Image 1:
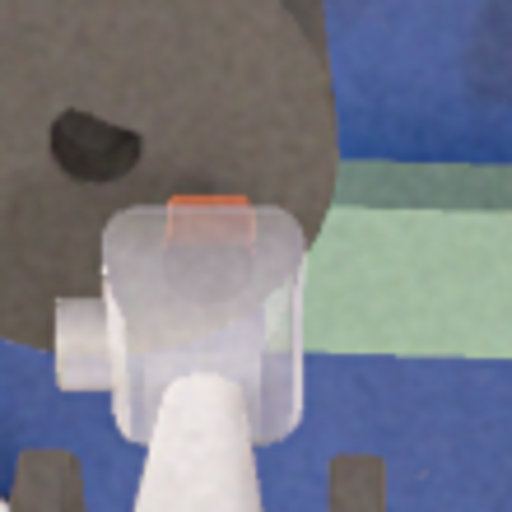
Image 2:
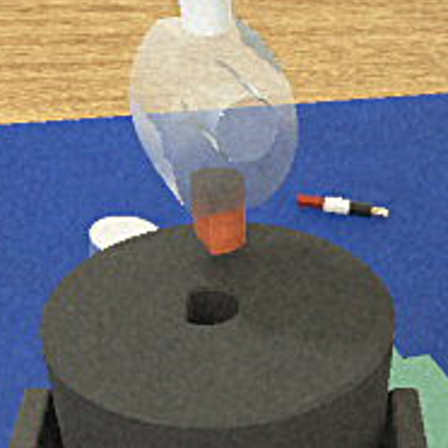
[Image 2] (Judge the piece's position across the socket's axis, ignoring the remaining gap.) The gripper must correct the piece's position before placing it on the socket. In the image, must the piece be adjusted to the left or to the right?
To the left
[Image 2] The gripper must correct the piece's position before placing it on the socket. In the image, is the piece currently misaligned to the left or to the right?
To the right
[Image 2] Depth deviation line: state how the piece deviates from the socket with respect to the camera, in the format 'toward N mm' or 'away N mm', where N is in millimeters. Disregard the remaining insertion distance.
away 15 mm
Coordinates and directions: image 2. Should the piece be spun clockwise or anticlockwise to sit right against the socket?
clockwise
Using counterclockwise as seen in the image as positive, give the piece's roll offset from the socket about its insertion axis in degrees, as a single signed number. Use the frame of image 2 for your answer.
24
